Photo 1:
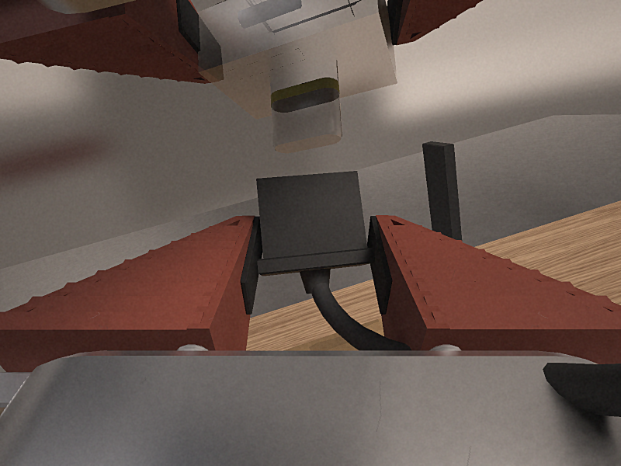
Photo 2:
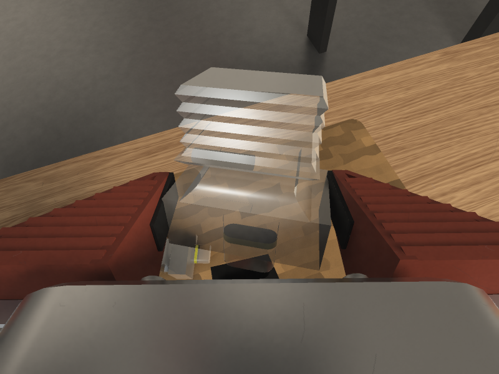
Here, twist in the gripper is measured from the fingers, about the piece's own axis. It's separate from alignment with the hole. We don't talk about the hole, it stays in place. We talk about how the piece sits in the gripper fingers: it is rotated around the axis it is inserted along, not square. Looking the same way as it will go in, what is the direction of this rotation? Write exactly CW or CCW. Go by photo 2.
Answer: CW

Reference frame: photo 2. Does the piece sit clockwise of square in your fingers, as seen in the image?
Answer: Yes

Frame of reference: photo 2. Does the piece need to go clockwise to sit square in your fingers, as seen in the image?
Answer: No

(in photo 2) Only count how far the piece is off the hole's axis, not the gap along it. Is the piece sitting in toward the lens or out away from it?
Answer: in

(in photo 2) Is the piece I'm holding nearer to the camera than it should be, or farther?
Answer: It's nearer than it should be.

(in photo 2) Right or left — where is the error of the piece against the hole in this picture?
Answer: Right

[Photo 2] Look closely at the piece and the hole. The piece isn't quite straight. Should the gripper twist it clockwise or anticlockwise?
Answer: anticlockwise

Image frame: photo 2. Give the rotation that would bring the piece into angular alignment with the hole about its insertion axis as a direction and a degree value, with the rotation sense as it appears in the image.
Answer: anticlockwise 27 deg

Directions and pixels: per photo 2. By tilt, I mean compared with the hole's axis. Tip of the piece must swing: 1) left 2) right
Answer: 2

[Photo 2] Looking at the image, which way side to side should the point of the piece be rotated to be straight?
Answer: Right

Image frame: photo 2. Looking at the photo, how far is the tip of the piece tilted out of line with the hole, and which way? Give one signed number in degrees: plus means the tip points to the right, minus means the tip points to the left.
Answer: -3°
